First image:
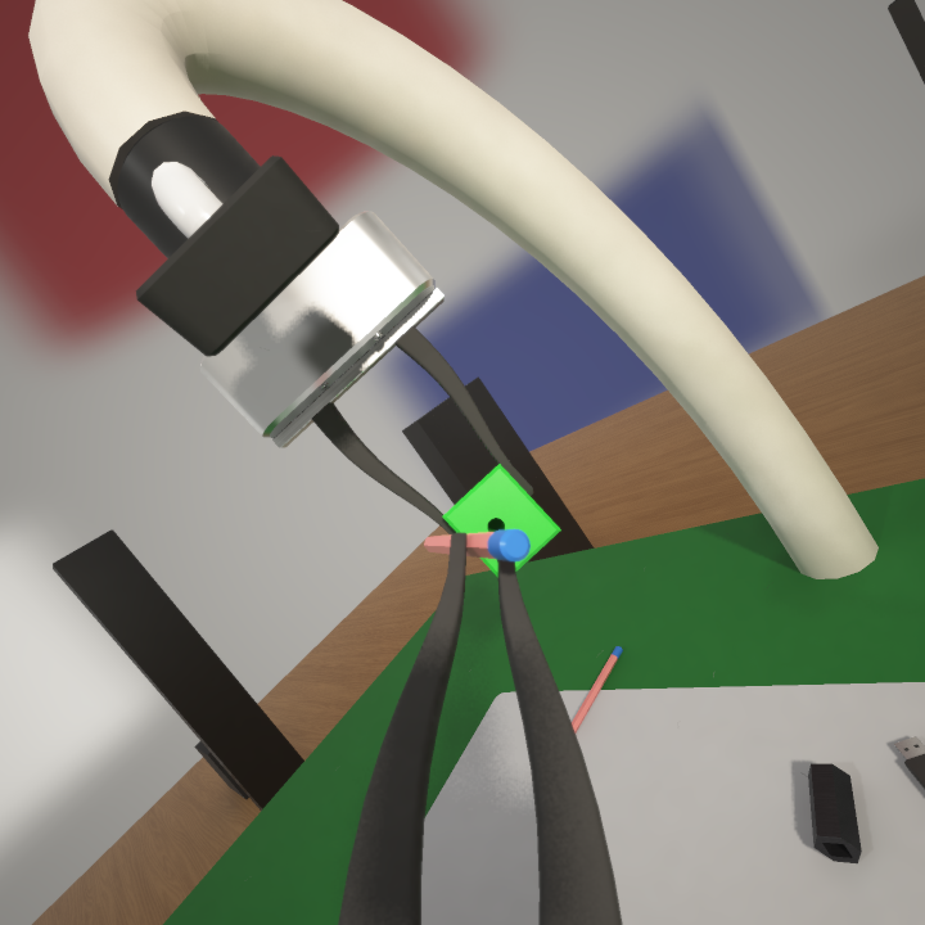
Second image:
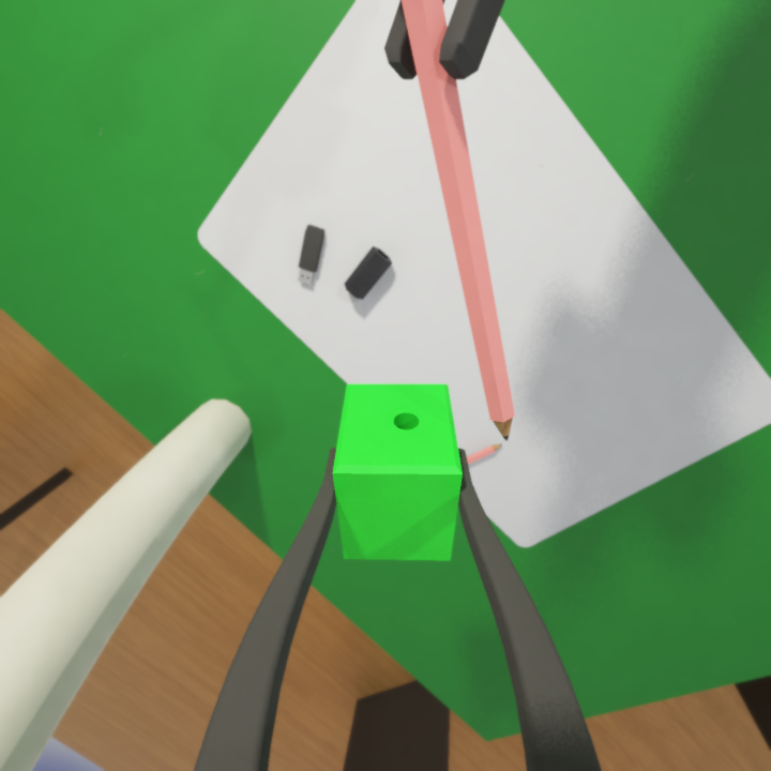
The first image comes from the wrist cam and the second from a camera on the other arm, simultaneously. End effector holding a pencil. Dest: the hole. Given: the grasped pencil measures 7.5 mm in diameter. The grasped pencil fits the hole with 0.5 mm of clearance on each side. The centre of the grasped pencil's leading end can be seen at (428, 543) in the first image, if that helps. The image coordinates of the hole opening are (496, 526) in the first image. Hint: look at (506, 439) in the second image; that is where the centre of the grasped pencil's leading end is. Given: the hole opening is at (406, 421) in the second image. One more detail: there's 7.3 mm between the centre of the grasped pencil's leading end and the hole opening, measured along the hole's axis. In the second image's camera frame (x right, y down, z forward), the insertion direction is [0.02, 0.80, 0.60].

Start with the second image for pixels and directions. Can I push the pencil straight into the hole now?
Not yet. Swing the pencil's rear end 17° right and 3° toward the camera, pivoting on its leading end. Shift the pencil 31 mm left and 11 mm away from the camera. Then guide it straight in.
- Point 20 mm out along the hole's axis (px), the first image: (497, 530)
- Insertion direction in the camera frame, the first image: [0.04, 0.04, 1.00]
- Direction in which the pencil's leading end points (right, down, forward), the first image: [-0.23, 0.15, 0.96]
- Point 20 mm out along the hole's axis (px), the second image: (407, 371)
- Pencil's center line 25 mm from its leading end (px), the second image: (492, 365)
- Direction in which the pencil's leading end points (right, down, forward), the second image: [0.29, 0.82, 0.49]
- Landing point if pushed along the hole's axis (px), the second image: (502, 457)
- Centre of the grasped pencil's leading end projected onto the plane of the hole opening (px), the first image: (429, 542)
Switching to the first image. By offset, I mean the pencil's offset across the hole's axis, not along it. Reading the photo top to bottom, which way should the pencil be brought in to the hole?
Toward the top
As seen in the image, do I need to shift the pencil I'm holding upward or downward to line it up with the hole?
upward
